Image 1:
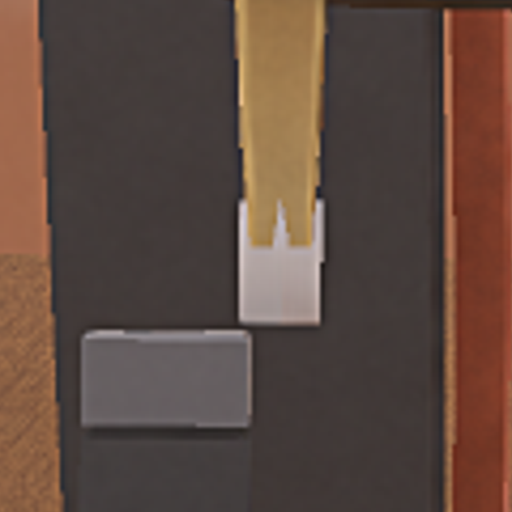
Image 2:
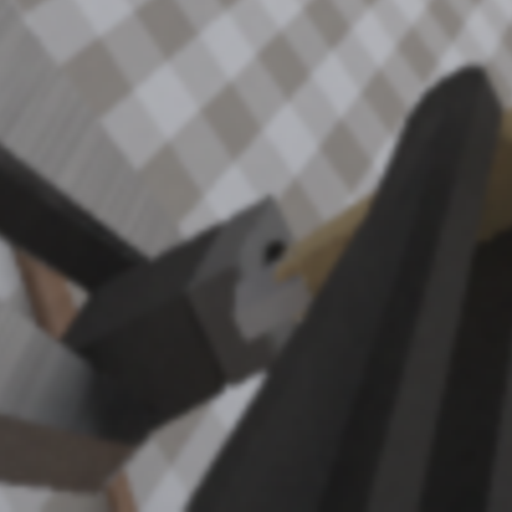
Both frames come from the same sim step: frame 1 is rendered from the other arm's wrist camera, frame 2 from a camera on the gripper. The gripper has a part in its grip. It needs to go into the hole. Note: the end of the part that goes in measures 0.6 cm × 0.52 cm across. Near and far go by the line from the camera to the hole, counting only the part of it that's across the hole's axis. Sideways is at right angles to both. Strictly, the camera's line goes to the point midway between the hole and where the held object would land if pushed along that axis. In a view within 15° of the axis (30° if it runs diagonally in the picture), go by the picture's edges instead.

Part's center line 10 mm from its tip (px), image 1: (280, 169)
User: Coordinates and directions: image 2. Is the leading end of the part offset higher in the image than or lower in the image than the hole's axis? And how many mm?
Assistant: Lower, 1.6 mm
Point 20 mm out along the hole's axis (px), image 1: (172, 30)
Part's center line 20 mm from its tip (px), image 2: (421, 214)
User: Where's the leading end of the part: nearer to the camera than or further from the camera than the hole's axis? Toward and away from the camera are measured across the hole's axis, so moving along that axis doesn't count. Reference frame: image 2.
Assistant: Nearer
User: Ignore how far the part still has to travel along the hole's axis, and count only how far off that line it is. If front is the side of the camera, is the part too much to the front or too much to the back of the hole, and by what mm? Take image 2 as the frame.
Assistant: Too much to the front, 7.2 mm.
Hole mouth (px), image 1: (170, 331)
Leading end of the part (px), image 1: (279, 323)
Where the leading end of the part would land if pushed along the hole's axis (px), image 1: (279, 332)
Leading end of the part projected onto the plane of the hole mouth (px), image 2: (243, 310)
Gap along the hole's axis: 0.6 mm
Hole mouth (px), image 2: (278, 273)
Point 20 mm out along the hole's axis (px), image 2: (440, 185)
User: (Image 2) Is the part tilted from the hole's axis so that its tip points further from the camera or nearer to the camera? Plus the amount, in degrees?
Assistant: 0°
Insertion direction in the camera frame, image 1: [-0.01, 0.99, -0.10]
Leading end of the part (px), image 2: (249, 307)
